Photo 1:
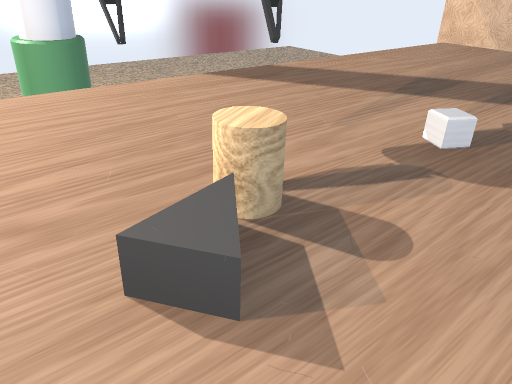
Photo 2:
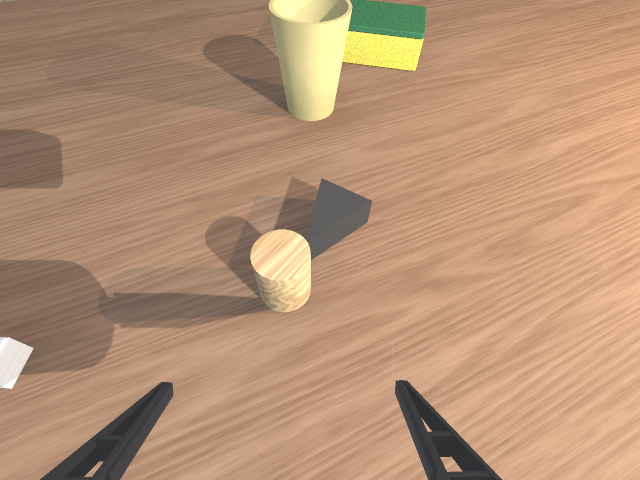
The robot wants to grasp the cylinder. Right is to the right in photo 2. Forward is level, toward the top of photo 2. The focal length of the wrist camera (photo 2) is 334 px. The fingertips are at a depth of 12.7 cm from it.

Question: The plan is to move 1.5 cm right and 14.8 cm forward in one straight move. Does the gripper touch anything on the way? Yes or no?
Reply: No
